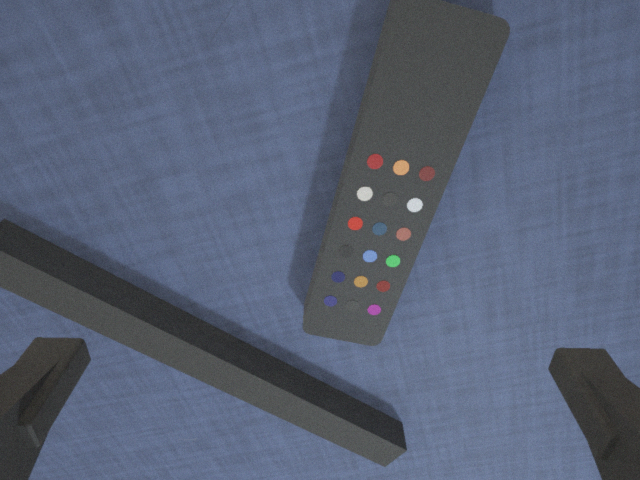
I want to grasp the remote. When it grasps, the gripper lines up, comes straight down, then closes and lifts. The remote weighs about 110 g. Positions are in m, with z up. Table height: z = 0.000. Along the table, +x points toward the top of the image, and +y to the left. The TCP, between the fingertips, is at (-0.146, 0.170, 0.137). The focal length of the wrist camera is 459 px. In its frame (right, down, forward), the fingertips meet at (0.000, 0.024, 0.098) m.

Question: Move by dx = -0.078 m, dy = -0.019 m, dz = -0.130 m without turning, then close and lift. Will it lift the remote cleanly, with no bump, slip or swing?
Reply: Yes.

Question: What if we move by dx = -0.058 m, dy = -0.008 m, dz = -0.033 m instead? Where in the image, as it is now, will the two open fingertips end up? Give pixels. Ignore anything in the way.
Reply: (199, 404) and (490, 410)

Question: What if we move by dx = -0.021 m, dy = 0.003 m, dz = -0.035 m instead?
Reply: (147, 315) and (473, 321)
